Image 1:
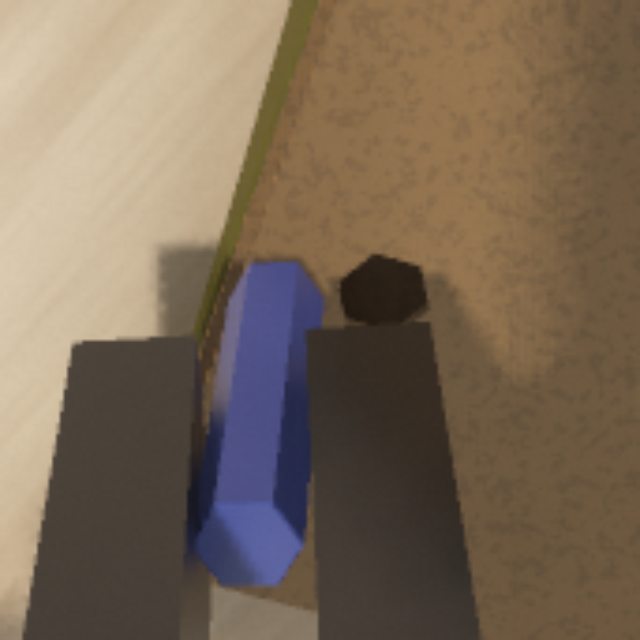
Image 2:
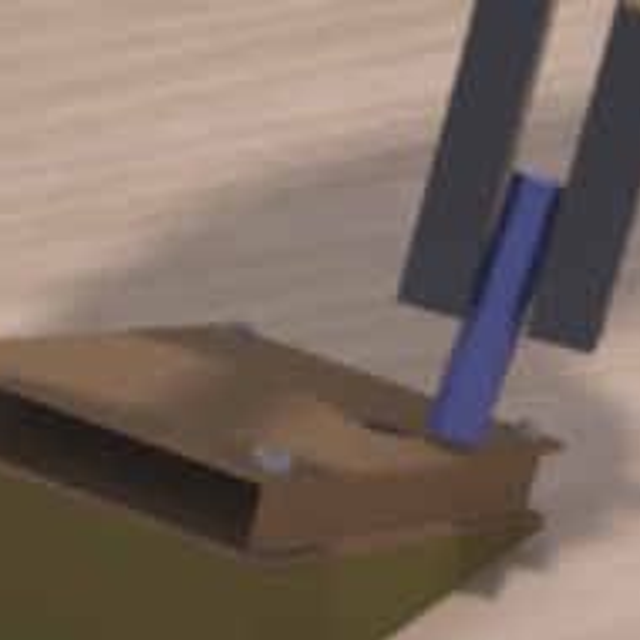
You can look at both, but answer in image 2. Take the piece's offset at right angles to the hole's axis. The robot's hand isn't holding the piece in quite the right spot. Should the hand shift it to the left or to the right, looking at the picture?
It should shift it to the left.

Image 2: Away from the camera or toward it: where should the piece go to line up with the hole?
Away from it

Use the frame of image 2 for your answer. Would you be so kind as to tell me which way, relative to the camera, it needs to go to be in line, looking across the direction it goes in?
Away from the camera

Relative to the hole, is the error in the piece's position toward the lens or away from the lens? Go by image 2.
Toward the lens

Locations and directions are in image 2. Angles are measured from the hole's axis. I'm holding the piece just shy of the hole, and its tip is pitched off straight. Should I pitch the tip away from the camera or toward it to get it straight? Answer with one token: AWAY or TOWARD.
AWAY

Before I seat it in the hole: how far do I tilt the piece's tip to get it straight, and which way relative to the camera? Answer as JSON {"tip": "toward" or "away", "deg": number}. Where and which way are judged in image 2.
{"tip": "away", "deg": 1.6}

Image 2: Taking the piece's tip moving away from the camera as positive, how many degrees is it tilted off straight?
-1.6°

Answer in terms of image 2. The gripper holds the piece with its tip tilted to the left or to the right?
The tip is tilted to the left.
